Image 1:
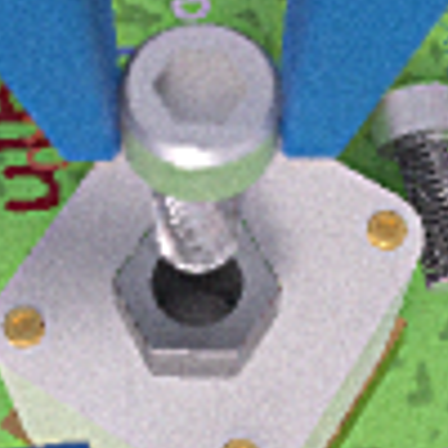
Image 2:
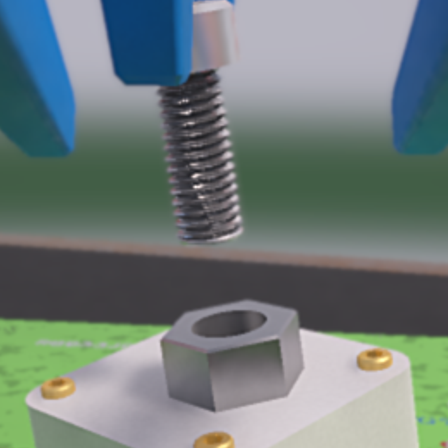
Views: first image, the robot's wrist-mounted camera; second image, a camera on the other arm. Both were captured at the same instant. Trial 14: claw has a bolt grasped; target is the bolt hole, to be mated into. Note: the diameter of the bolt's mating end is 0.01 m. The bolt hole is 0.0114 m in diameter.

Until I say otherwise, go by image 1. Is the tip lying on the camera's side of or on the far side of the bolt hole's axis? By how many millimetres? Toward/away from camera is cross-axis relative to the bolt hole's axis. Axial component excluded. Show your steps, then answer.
Image 1: tip at [197, 233], bolt hole at [197, 283]
Image 2: tip at [210, 236], bolt hole at [228, 323]
Let g be the gap along the axis, d the offset away from image 1's camera, and s the offset to the right in image 1
s ≈ 0.0 mm
In image 1 it looks 5.7 mm out along the axis: 0.37 g + 0.93 d = 5.7
In image 2 it looks 12.8 mm out along the axis: 0.94 g + 0.1 d + 0.32 s = 12.8
Solving: g = 13.5 mm, d = 0.7 mm
Answer: far side, 0.7 mm
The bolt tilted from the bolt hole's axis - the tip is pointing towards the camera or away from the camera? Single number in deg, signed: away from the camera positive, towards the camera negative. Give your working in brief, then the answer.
If it were straight, the bolt would be seen about 24° from end-on
It's seen about 24° from end-on
Its rear end leans 24 - 24 = 0°
Answer: 0
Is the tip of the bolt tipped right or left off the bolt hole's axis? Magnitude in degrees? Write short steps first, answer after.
Tip at [197, 233]
30 mm back along its center line: [200, 104]
If it were straight, that would be at [197, 104]
The difference has a component of 2.8 px right
At about 10.64 px/mm, that's 2.8 / 10.64 = 0.3 mm
Its rear end leans asin(0.3 / 30) = 1° that way, so its tip points left
Answer: left, 1°
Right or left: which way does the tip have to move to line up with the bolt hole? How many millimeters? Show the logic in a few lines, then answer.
Tip at [197, 233], bolt hole at [197, 283]
Gap along the axis ≈ 13.4 mm
Pushed straight in, it lands at [197, 277]
Its miss has a component of 0.1 px right
Scale that way ≈ 8.19 px/mm
Offset = 0.1 / 8.19 = 0.0 mm
Answer: 0.0 mm
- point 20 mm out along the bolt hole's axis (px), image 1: [197, 215]
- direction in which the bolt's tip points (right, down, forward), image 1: [-0.01, 0.41, 0.91]
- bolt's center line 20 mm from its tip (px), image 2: [190, 101]
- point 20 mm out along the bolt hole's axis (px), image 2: [209, 192]
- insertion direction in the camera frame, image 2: [0.14, 0.96, 0.23]
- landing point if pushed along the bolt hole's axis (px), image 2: [223, 323]
